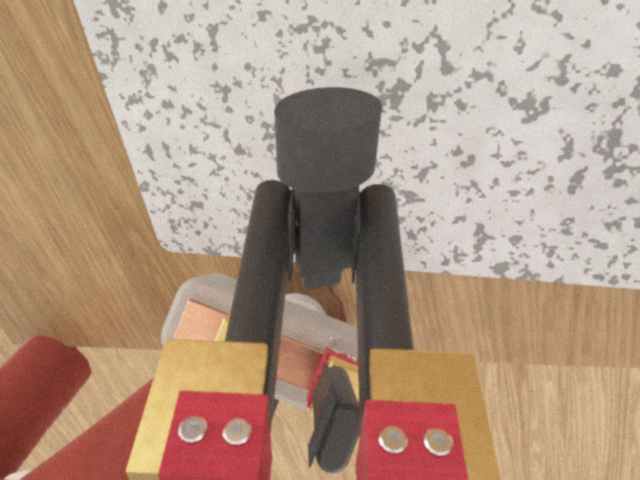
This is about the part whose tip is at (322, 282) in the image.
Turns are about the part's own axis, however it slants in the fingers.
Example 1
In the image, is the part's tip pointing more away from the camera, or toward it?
Away
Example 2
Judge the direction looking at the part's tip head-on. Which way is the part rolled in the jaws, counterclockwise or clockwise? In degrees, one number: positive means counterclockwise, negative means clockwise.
-17
